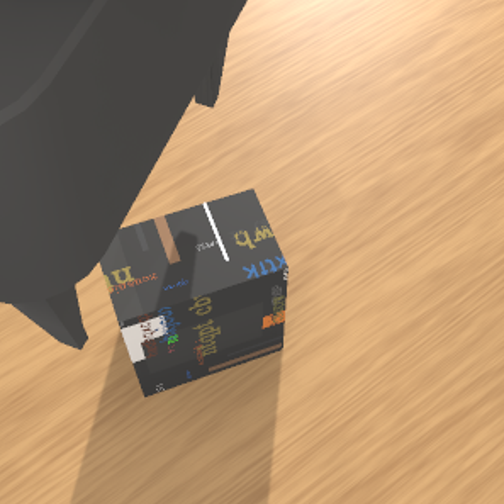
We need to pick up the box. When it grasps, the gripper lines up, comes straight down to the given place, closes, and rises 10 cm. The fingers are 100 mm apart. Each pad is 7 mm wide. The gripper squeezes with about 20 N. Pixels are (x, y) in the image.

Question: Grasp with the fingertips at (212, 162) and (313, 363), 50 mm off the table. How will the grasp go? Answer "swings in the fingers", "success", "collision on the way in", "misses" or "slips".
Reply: success
